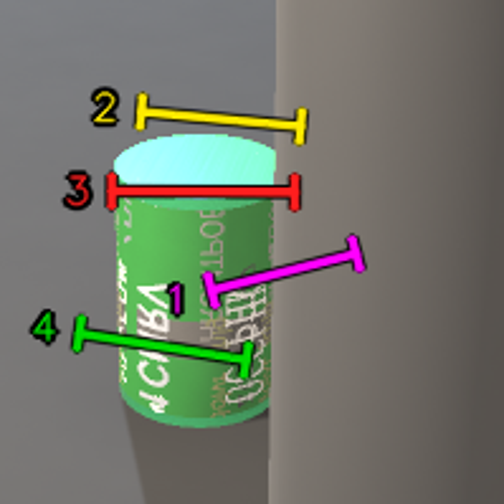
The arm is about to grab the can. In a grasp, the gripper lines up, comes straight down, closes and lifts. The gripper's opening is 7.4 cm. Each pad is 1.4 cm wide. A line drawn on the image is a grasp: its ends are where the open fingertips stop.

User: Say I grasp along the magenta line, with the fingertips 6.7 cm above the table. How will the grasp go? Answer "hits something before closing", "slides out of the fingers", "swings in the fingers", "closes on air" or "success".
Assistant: hits something before closing
